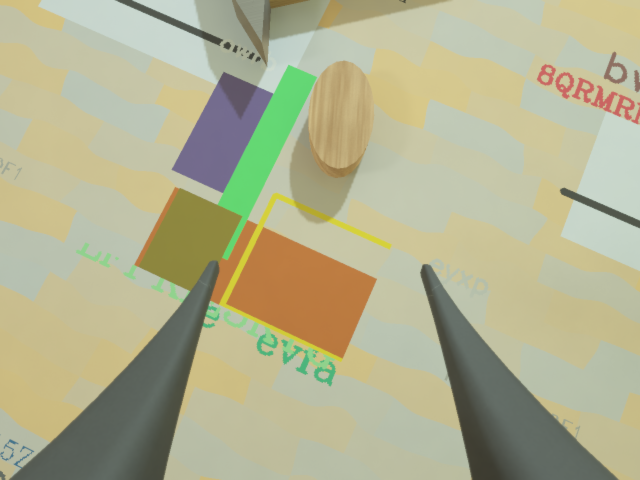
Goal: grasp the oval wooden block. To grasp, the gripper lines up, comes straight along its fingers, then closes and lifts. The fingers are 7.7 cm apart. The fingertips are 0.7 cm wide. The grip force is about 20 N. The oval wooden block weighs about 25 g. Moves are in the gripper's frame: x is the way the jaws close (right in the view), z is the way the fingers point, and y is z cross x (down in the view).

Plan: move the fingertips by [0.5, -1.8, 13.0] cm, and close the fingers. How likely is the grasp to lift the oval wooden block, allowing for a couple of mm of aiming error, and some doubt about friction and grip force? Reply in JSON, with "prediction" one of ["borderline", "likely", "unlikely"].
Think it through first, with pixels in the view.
Open fingertips: [267, 92] and [390, 95]
Their height above the table: 1.7 cm
Way in: clear.
The fingers overlap it by 0.6 cm from their tips.
Width at the pads: 3.9 cm
Once gripped, the pads press on it about 15° from head-on.
Weight: about 25 g
Center of mass: [340, 120]
The pads can hold that.
Answer: {"prediction": "likely"}

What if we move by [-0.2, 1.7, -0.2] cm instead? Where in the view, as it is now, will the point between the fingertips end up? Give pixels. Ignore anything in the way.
[314, 299]

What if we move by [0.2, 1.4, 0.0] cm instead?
[325, 290]

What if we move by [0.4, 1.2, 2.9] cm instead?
[328, 238]

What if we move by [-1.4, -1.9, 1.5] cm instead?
[284, 200]

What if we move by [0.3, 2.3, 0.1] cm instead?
[326, 302]

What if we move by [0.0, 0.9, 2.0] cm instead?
[320, 245]

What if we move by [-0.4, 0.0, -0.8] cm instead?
[308, 283]

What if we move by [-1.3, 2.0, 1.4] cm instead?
[291, 273]
